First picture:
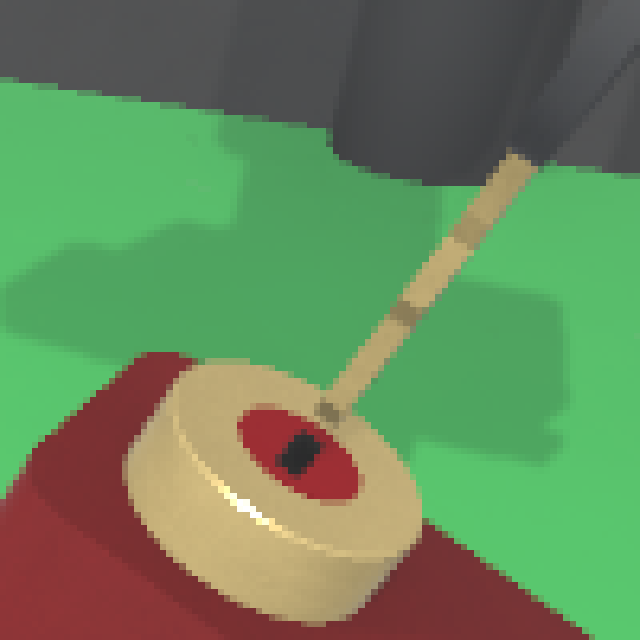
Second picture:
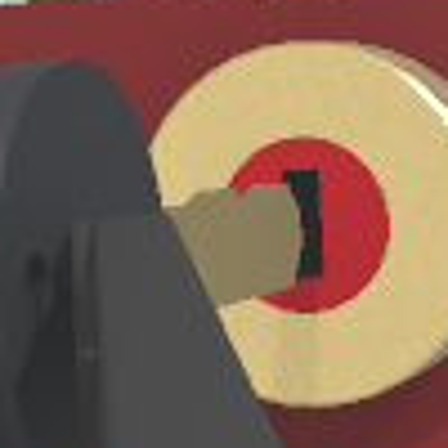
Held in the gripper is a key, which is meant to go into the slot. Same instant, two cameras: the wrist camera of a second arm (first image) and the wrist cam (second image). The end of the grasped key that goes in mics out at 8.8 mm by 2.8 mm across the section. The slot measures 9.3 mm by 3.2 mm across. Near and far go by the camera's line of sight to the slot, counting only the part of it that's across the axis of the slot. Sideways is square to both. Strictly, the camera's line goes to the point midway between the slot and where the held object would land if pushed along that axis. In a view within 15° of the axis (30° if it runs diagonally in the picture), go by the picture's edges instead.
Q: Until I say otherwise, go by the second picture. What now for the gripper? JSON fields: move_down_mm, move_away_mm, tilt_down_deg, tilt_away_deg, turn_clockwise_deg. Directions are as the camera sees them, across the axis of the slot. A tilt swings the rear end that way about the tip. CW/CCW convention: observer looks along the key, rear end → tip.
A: {"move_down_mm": 0.0, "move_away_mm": 0.1, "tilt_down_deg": 0, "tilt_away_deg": 0, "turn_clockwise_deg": 0}
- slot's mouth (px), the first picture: (299, 453)
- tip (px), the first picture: (328, 415)
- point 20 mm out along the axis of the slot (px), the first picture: (414, 302)
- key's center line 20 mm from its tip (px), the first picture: (449, 258)
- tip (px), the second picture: (285, 229)
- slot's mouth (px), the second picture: (303, 225)
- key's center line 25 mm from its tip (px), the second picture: (177, 252)
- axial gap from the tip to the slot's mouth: 5 mm
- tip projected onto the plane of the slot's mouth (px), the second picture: (304, 225)
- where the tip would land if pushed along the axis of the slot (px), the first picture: (299, 453)
